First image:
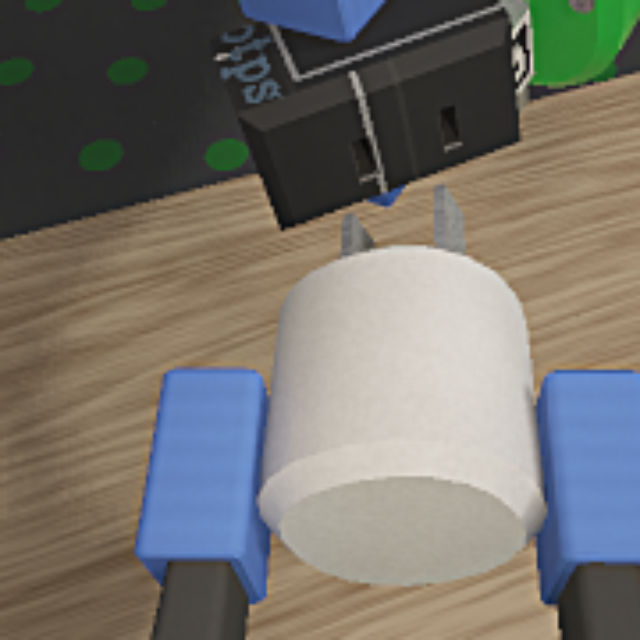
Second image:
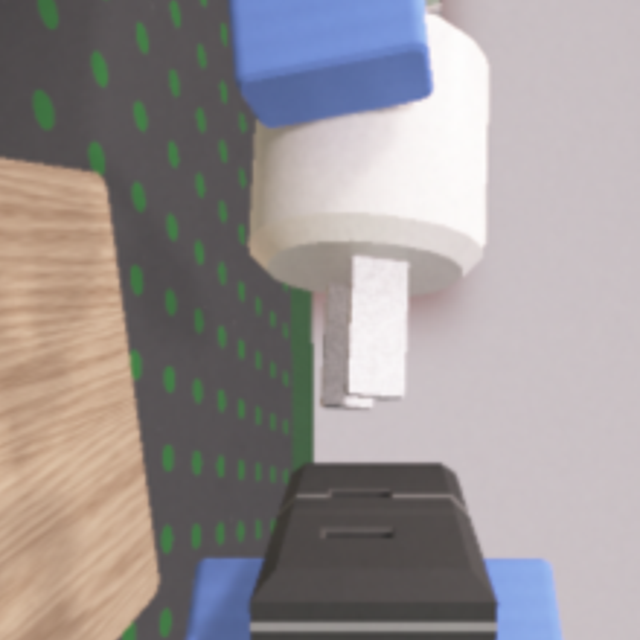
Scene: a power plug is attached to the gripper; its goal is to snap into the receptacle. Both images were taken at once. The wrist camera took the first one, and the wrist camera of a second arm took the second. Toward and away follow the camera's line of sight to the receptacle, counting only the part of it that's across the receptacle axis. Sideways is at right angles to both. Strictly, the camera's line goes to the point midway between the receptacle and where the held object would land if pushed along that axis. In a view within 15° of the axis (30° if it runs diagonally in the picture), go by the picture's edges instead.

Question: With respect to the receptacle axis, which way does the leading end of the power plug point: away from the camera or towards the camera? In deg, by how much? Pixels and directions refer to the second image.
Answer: 20° towards

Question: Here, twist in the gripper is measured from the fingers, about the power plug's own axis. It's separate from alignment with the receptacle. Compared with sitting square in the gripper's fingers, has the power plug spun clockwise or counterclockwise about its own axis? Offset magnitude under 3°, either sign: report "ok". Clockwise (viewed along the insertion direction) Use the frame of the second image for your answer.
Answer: counterclockwise

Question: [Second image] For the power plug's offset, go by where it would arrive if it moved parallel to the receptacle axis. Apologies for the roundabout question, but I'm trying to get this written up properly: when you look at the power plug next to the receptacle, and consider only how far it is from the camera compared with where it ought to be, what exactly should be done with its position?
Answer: Move it closer to the camera

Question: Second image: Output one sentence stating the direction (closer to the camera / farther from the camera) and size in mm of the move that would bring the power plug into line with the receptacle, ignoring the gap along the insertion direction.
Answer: Move it 5.0 mm closer to the camera.

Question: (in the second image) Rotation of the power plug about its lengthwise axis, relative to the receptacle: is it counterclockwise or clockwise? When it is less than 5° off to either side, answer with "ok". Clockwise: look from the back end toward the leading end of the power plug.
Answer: counterclockwise

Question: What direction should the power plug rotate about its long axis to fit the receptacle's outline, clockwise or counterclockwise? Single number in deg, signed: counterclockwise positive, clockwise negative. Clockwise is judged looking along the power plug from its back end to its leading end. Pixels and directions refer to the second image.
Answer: -16
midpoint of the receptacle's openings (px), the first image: [407, 143]
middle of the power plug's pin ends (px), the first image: [402, 212]
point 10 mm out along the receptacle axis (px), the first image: [434, 191]
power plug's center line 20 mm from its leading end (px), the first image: [402, 340]
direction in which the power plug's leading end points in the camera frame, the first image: [0.01, -0.70, 0.71]
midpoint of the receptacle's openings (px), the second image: [359, 511]
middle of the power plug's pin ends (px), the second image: [359, 404]
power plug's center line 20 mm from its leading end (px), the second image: [365, 240]
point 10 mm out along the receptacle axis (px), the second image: [358, 427]
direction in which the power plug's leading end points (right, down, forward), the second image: [-0.04, 0.99, -0.11]
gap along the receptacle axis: 11.5 mm
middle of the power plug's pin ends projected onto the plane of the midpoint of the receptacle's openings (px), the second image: [359, 496]
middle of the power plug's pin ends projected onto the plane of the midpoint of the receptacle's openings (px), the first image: [374, 156]

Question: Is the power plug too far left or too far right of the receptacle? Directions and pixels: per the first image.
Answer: left

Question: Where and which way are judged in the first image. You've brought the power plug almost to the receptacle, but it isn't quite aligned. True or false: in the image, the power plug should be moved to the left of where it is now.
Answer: False
